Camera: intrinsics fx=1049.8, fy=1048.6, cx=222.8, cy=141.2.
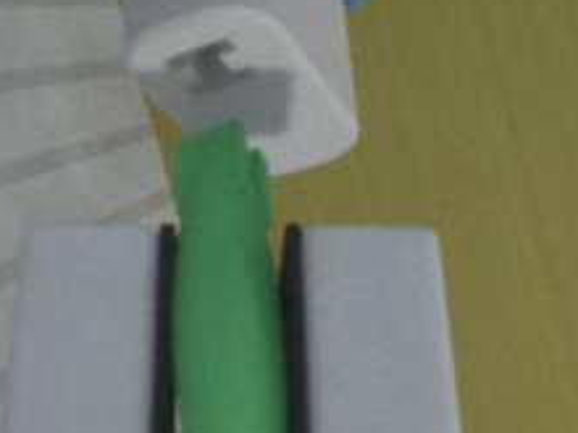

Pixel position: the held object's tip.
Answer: x=221, y=149
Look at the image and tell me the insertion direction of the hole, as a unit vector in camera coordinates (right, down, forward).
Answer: [-0.04, -0.85, 0.53]
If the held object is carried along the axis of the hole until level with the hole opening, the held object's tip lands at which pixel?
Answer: x=220, y=116
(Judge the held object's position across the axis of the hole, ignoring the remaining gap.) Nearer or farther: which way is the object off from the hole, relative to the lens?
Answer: Farther
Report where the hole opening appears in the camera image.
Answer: x=211, y=68
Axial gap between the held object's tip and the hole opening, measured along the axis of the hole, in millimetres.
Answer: 4 mm
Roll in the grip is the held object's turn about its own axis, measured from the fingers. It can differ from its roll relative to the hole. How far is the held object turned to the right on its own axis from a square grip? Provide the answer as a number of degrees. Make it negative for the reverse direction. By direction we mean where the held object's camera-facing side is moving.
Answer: -27
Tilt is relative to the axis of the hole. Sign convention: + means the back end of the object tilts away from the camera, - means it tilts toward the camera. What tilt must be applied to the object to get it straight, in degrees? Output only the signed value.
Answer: +11
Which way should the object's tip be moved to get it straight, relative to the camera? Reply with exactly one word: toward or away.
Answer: toward
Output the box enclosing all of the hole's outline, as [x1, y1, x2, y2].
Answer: [162, 40, 257, 95]
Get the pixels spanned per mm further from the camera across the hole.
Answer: 6.1
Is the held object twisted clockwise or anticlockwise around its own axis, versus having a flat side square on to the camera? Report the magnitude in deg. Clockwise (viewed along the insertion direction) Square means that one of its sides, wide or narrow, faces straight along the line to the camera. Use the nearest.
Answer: 25° anticlockwise
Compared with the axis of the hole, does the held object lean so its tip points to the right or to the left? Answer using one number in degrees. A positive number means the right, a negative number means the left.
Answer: 0
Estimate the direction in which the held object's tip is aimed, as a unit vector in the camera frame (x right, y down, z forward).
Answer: [-0.03, -0.73, 0.68]
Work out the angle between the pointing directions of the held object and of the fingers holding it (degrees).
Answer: 11
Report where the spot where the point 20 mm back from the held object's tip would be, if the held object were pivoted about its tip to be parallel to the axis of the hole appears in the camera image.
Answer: x=229, y=336
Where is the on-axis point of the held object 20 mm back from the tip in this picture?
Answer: x=228, y=316
